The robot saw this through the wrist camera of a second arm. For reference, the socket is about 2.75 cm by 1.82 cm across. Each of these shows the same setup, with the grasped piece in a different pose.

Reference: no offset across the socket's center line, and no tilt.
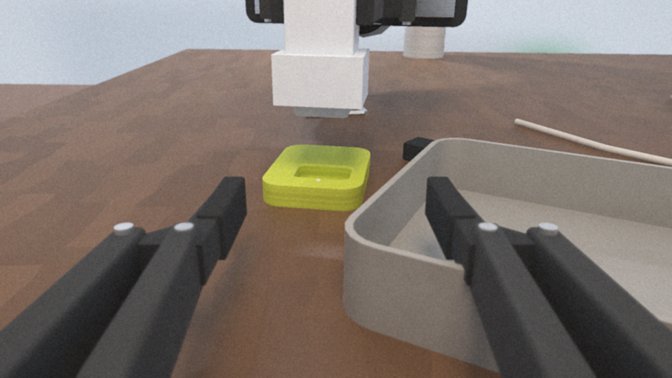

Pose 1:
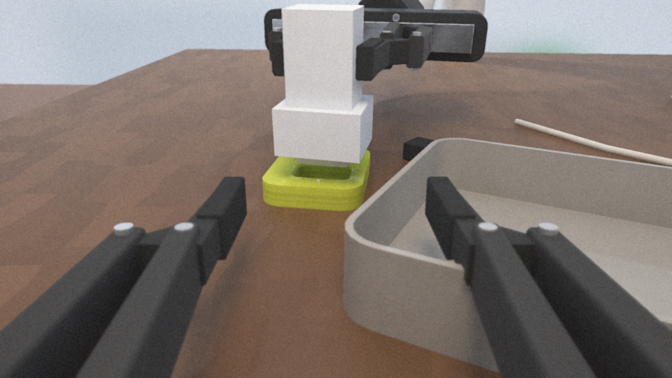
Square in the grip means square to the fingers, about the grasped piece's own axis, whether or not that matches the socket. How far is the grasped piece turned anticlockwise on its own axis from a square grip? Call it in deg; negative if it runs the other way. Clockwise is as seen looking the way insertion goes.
0

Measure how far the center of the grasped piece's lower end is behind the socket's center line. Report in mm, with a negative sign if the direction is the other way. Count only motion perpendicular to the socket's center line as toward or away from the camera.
-5

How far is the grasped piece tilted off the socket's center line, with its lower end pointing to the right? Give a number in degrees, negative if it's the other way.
1

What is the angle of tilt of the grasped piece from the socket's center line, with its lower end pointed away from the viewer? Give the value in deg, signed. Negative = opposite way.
3

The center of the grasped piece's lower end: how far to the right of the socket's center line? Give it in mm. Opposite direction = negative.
1

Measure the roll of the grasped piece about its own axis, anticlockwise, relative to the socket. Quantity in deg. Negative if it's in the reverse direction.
-5
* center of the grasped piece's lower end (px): (325, 159)
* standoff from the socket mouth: 8 mm

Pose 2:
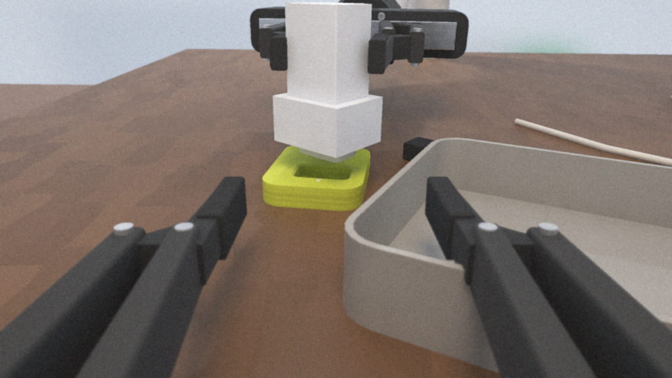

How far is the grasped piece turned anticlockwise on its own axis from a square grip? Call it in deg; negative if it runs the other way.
-32

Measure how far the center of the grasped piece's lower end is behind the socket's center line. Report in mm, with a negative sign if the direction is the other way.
0

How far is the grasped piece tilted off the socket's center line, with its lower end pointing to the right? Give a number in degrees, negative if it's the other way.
0

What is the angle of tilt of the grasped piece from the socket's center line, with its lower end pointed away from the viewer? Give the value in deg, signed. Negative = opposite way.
0

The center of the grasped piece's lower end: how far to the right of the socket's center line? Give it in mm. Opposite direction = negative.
2

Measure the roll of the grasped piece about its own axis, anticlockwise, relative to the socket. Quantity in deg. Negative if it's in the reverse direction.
-32
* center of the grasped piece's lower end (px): (327, 153)
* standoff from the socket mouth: 9 mm

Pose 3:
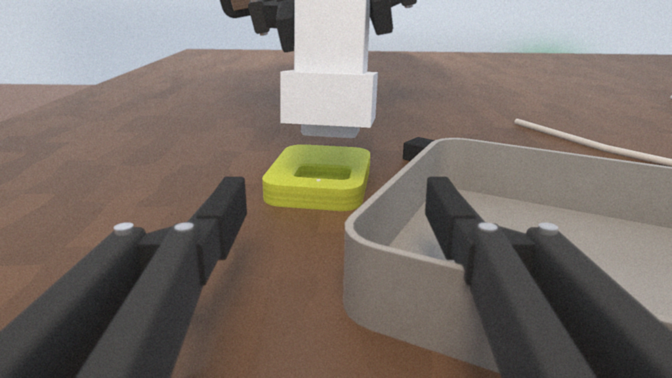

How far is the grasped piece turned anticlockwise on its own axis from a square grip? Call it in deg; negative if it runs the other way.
-7

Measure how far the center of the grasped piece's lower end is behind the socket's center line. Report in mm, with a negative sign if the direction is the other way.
-7

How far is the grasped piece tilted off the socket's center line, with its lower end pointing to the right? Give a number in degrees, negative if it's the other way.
-1

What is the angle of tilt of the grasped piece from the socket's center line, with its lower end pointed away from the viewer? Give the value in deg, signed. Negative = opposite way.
-7

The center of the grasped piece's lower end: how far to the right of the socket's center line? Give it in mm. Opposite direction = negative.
3

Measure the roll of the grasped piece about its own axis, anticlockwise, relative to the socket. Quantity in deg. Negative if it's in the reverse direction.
0
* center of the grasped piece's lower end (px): (330, 134)
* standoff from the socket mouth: 21 mm

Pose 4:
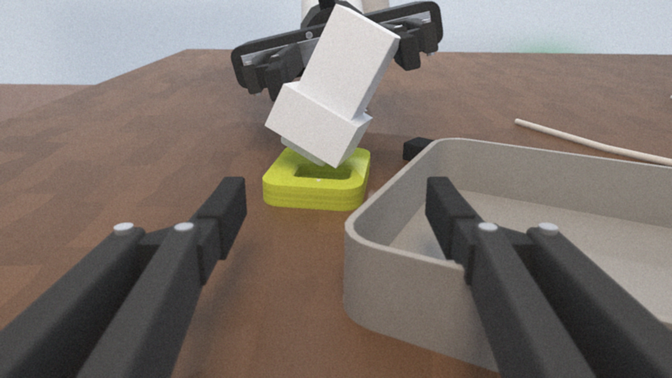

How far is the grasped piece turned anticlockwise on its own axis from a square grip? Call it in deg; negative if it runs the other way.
-20

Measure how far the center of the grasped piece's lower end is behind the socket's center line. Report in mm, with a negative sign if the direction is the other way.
6

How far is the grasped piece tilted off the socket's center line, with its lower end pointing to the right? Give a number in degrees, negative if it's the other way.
-26

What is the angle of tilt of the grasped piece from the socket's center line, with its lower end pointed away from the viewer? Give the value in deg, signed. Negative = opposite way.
3

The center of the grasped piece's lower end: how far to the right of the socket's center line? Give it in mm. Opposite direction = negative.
-9

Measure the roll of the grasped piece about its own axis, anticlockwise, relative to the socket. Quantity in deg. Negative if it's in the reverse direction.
-9
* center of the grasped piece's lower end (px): (305, 151)
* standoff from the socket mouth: 9 mm

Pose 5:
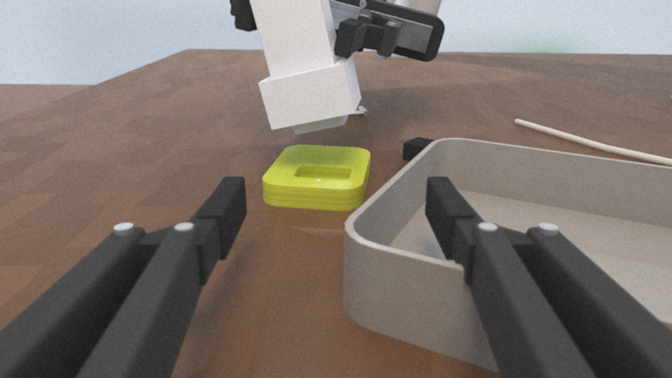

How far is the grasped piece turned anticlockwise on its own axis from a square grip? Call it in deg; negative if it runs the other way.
0

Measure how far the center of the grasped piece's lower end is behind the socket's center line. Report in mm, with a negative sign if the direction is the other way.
4

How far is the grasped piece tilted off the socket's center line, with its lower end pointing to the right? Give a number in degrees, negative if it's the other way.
14

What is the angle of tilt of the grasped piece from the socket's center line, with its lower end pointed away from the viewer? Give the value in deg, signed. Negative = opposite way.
-2

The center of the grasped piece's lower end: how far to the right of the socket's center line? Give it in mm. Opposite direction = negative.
-1

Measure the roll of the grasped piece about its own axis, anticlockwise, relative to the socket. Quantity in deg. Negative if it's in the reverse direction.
0
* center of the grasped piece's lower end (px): (321, 125)
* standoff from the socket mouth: 22 mm

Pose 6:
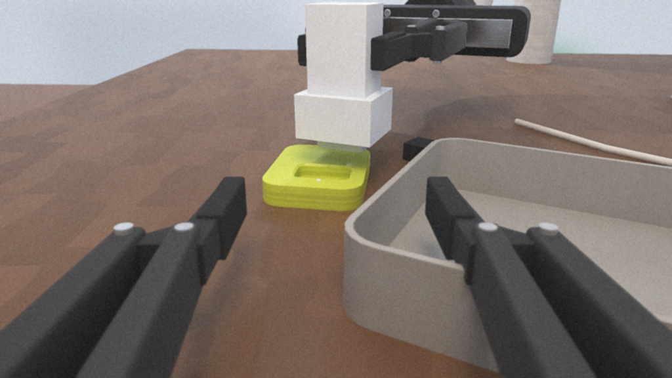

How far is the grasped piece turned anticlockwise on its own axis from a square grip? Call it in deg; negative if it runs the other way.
0

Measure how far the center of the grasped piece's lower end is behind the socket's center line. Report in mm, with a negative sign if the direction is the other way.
15

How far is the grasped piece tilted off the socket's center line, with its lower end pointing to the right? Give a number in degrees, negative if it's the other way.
1

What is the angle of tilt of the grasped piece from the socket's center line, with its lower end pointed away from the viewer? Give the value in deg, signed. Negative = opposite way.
1

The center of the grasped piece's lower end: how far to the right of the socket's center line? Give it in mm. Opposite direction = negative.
11

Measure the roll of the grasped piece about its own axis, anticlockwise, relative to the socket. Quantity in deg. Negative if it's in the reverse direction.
-15
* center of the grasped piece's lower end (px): (344, 145)
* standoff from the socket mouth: 9 mm
